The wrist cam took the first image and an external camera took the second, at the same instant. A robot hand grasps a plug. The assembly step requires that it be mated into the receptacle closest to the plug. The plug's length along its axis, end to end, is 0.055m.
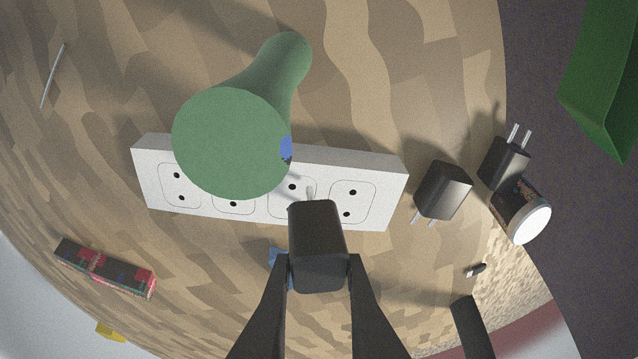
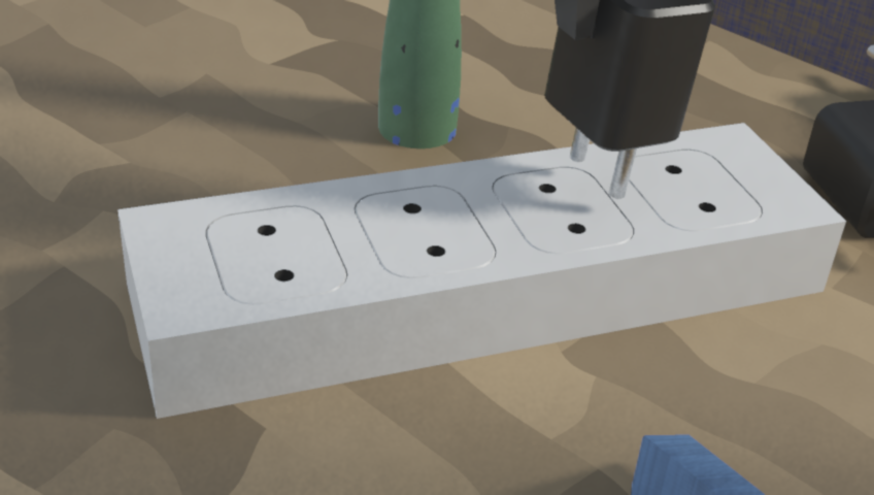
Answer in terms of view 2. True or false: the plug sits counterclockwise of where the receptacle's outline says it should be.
True.

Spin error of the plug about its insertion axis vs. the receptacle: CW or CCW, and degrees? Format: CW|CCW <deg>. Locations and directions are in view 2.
CCW 8

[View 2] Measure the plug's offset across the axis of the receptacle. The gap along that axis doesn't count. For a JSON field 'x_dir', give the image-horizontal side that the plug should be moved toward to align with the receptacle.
left

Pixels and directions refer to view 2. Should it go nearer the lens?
Yes

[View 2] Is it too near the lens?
No

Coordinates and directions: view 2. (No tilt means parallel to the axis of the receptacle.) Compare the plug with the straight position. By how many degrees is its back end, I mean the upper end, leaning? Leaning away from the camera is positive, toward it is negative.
+2°

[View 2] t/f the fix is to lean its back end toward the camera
true

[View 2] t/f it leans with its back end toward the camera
false

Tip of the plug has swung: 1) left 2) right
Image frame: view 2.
1

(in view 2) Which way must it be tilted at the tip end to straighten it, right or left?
right
